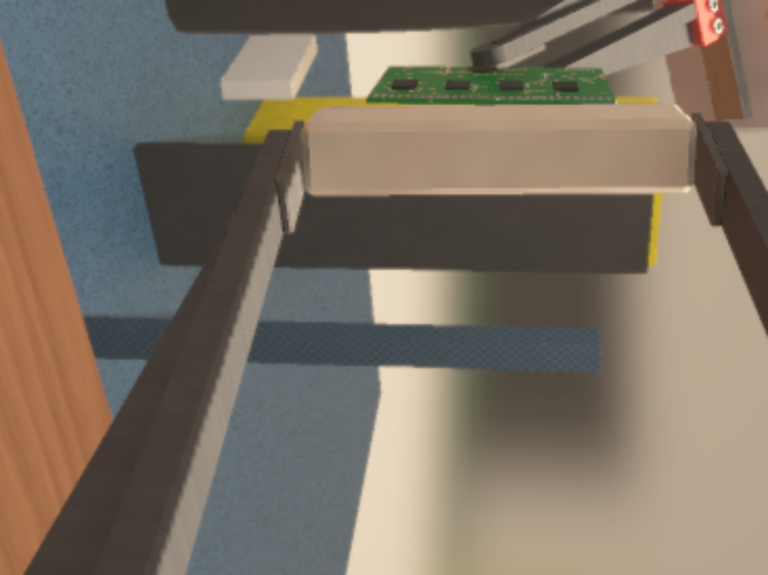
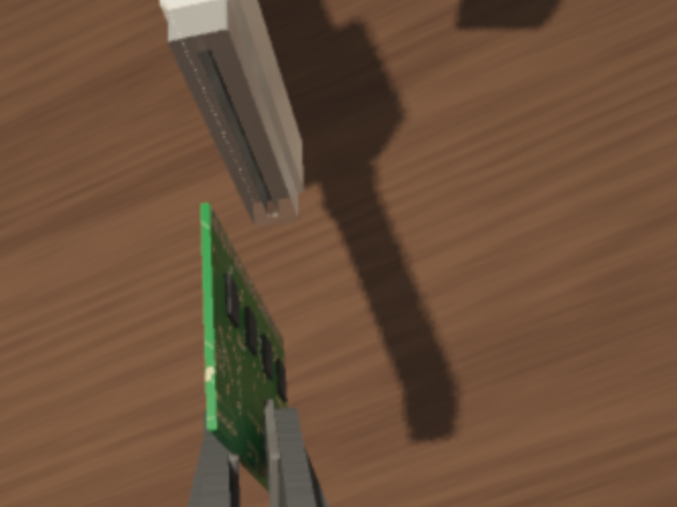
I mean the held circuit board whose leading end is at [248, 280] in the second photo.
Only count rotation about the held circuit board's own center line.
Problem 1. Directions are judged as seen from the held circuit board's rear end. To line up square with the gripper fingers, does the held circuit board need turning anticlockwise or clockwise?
Clockwise

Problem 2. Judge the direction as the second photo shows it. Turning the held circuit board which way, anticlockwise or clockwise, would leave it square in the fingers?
Clockwise
